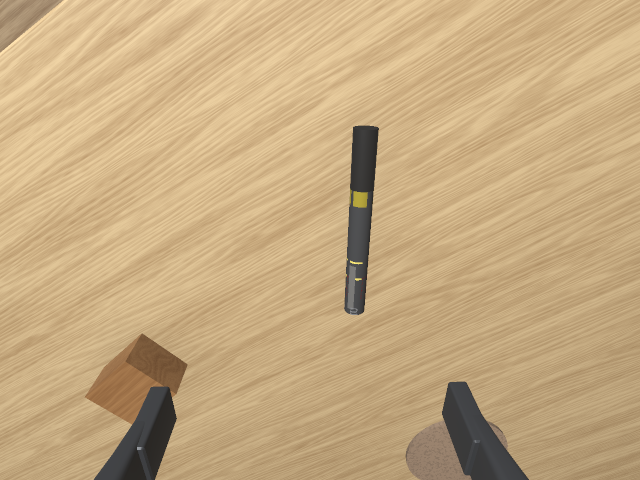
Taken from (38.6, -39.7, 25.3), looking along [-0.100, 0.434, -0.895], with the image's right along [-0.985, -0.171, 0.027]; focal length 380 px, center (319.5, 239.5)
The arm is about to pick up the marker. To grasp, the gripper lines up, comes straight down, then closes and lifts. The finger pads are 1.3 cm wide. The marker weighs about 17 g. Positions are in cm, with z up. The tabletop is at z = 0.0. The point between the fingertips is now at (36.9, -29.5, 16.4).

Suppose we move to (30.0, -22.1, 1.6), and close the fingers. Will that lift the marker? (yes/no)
no
